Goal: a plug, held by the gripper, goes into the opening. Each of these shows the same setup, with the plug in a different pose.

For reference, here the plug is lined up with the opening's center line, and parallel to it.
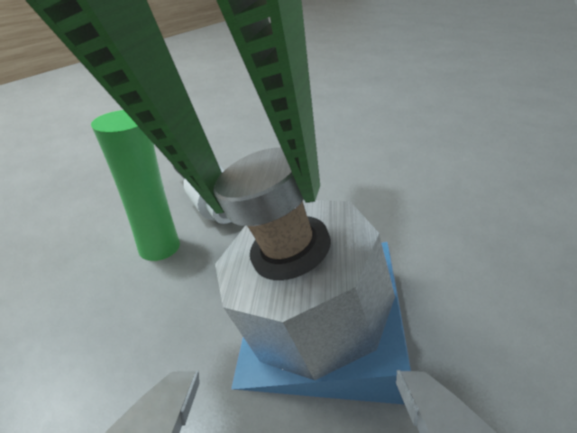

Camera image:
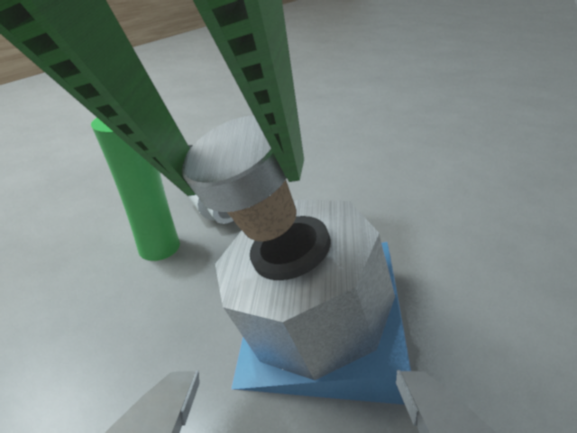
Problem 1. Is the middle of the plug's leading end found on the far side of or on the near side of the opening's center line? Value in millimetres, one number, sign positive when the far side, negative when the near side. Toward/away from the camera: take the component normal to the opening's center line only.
-6
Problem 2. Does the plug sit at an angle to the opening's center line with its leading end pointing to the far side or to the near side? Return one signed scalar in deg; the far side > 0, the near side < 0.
+9.0
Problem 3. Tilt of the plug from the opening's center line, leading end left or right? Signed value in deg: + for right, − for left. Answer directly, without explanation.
+3.1
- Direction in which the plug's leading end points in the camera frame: [0.33, 0.66, 0.68]

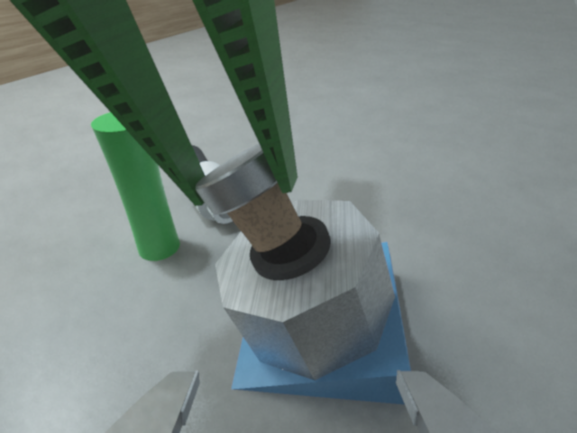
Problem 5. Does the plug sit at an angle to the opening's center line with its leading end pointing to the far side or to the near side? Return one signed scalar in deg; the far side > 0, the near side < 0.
-15.4
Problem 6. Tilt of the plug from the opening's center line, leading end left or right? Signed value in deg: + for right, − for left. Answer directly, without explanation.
+7.0
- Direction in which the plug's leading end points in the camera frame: [0.49, 0.81, 0.32]

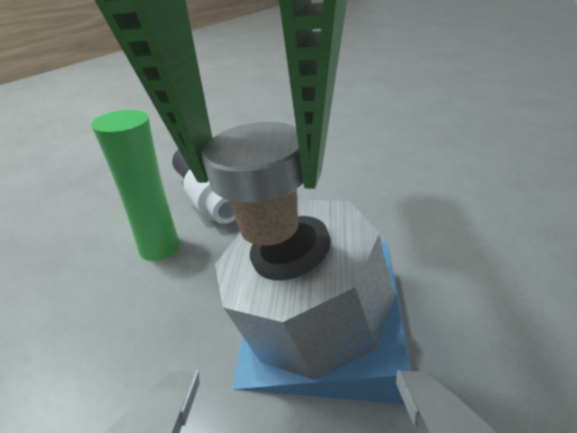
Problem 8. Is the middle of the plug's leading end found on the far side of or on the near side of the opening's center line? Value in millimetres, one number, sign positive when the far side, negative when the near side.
-8
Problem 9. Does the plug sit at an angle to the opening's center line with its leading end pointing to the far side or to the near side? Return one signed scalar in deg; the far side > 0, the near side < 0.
+4.3
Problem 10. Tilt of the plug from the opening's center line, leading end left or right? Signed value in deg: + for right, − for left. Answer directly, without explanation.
-12.0
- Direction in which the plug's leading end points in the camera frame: [0.11, 0.80, 0.59]

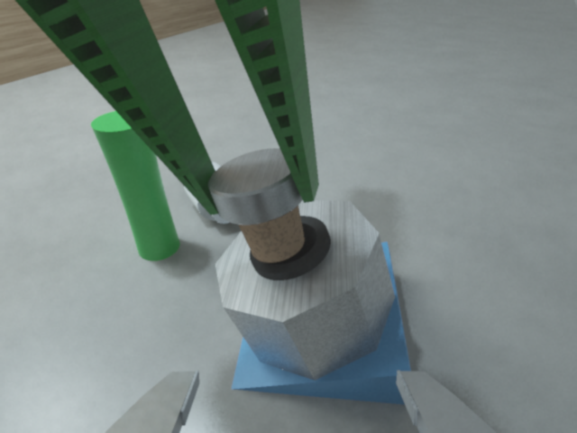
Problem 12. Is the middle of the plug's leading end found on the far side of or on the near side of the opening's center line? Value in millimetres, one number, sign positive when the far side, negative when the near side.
-4
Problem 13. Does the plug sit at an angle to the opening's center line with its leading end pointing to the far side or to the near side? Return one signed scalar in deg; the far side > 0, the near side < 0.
-0.7
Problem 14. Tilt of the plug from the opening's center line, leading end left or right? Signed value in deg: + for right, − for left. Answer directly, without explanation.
-6.0
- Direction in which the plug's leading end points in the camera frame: [0.23, 0.81, 0.54]

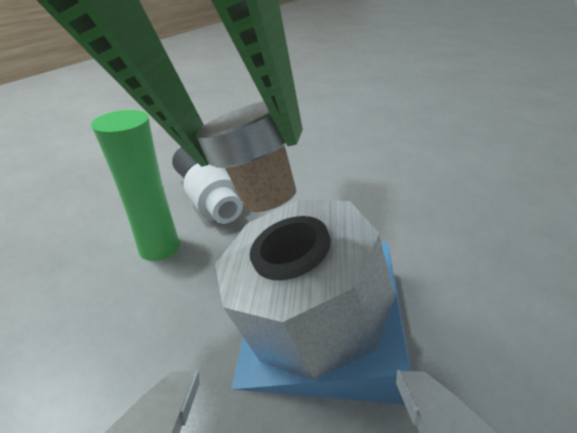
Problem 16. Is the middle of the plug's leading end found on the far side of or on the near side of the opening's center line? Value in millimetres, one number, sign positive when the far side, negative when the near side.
+8
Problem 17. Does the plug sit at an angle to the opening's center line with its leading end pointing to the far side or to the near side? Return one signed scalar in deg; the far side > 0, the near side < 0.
-6.8
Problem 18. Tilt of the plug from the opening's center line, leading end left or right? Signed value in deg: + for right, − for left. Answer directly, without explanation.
-2.5
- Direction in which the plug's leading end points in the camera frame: [0.31, 0.84, 0.45]

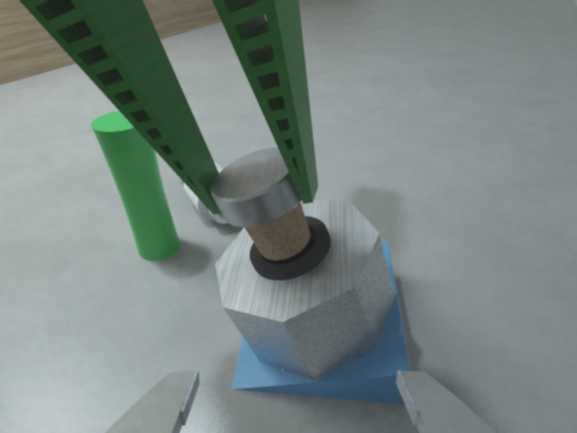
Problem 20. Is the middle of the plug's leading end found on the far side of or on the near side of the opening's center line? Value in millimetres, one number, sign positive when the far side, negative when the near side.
-2
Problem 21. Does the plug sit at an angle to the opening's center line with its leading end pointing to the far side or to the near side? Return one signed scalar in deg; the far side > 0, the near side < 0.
0.0
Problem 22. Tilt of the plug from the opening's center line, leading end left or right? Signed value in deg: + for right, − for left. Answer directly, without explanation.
0.0
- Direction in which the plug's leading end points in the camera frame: [0.32, 0.77, 0.56]

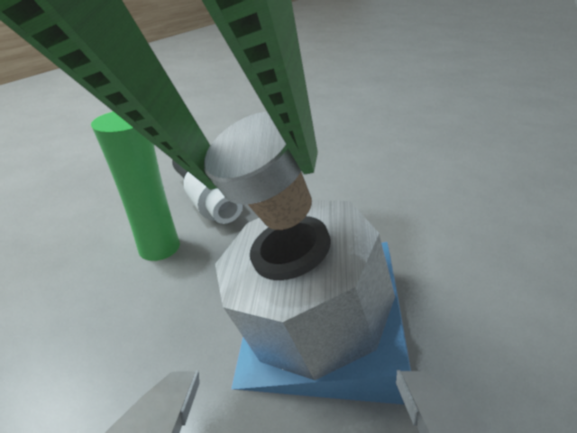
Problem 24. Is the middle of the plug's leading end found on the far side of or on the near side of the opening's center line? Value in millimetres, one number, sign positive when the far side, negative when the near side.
+2
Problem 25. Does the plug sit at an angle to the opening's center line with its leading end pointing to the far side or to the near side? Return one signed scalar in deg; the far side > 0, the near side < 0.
+10.4
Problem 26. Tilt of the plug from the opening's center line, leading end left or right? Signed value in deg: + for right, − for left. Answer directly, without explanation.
+6.5
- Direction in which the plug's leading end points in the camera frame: [0.38, 0.61, 0.69]
